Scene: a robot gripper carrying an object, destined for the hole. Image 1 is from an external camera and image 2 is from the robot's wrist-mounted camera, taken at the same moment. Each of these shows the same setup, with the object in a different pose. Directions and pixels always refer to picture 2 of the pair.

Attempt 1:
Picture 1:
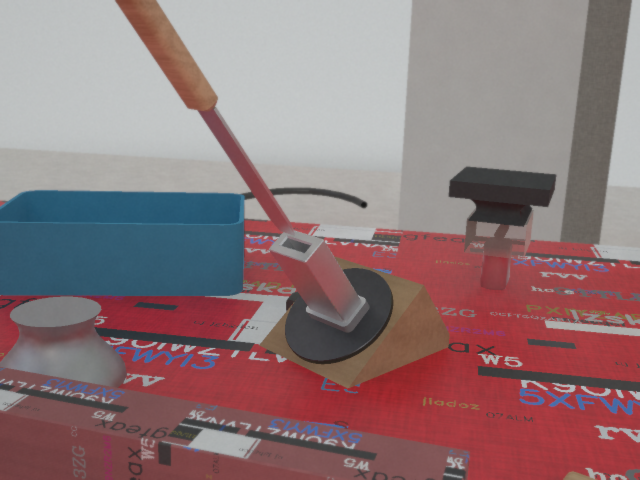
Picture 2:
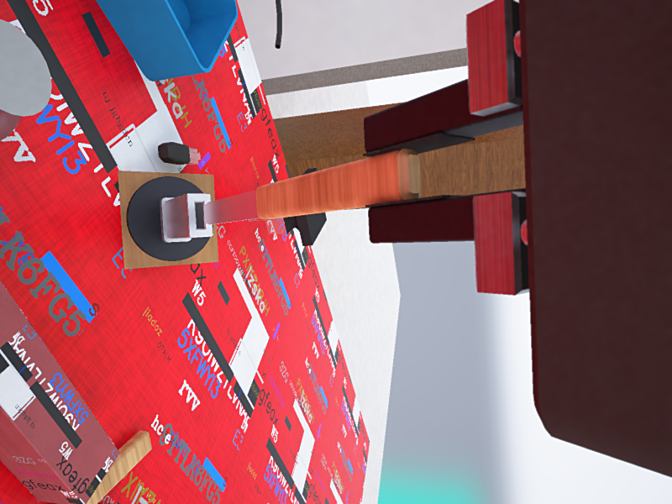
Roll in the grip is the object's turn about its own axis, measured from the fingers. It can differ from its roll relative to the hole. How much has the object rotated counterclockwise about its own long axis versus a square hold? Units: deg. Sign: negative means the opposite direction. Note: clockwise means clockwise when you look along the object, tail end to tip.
0
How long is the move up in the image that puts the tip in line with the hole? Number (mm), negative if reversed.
0.0
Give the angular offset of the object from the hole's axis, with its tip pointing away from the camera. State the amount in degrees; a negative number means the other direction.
0
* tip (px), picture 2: (204,214)
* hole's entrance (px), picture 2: (200,215)
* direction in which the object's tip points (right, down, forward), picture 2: [-0.60, 0.00, 0.80]

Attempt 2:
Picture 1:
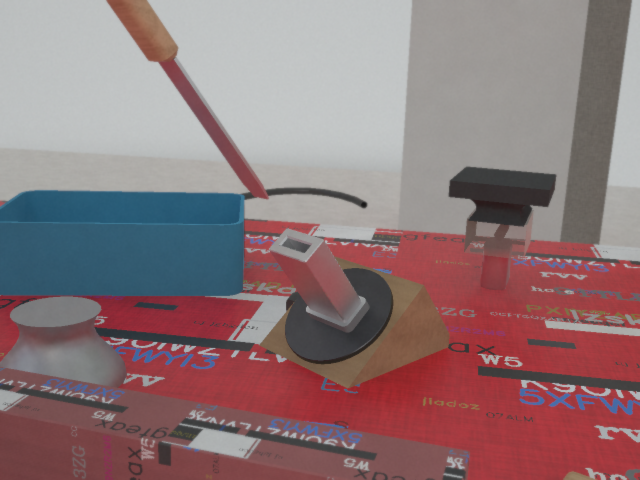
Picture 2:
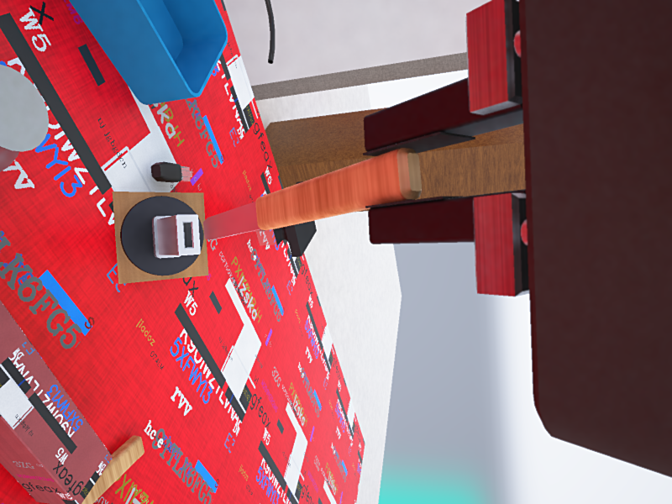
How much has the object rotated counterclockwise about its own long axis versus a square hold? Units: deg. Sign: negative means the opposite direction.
0
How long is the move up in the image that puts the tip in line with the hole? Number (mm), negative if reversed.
-1.7
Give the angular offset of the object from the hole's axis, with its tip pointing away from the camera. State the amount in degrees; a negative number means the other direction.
-1
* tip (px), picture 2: (204,230)
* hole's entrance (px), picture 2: (188,234)
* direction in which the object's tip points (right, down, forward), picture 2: [-0.60, 0.06, 0.80]

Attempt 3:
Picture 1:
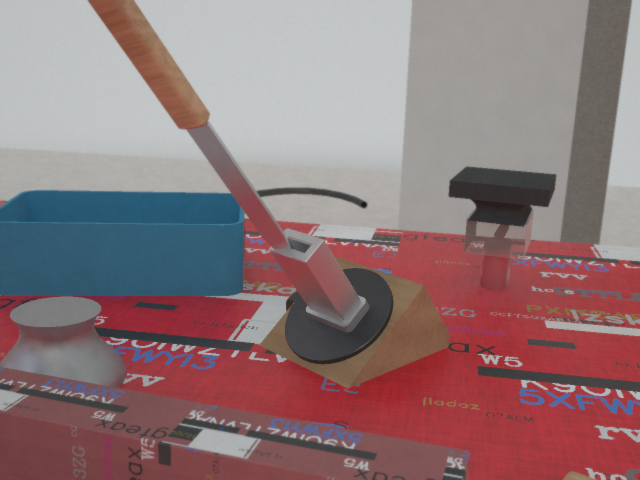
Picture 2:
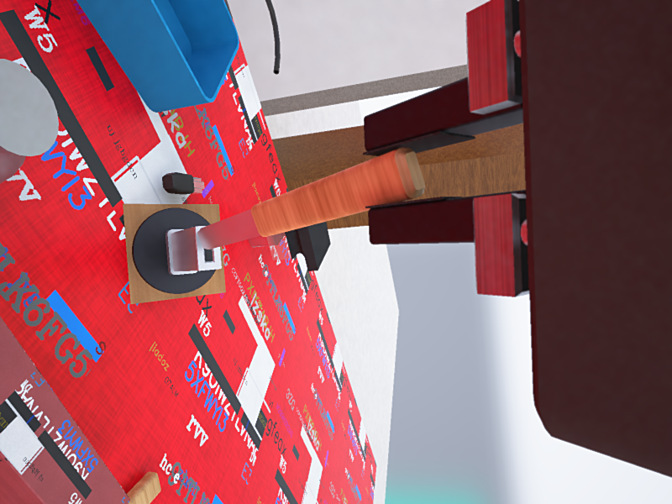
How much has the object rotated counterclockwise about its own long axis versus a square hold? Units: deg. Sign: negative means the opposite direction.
+16
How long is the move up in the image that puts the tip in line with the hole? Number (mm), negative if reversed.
-4.9
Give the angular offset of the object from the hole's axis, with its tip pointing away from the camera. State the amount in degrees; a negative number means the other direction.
-1
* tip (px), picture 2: (200,240)
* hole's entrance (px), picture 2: (208,247)
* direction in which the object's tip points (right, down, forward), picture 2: [-0.61, 0.10, 0.79]

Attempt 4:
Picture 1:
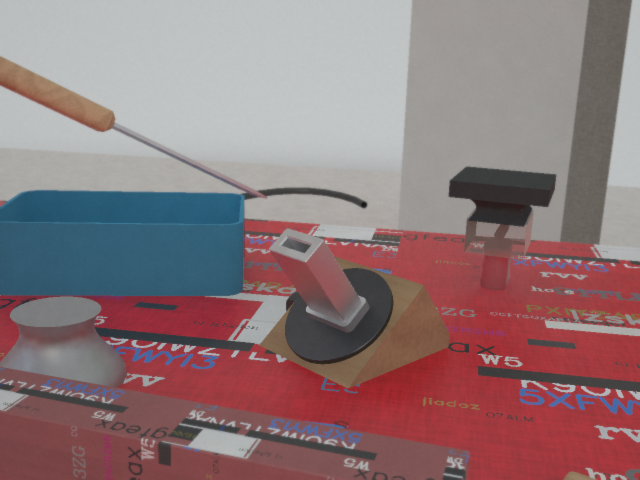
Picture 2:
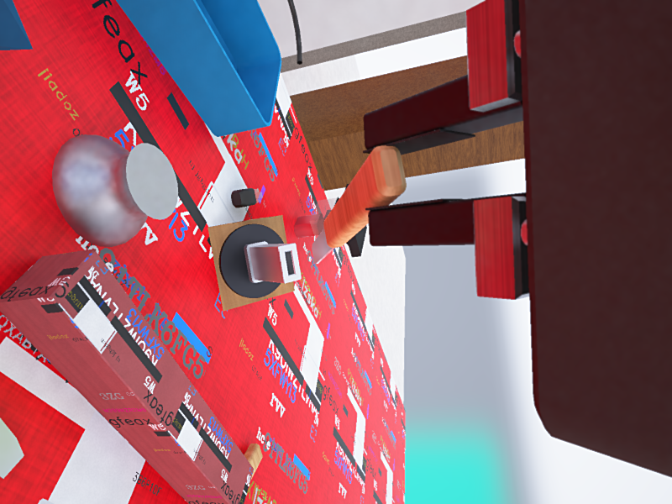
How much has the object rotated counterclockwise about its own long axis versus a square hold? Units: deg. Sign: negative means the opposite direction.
+5
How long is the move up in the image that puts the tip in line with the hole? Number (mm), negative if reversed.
-5.2
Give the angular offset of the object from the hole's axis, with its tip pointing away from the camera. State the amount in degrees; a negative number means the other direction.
+26
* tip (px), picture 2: (313,255)
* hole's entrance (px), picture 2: (290,263)
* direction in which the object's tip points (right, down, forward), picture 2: [-0.18, 0.16, 0.97]
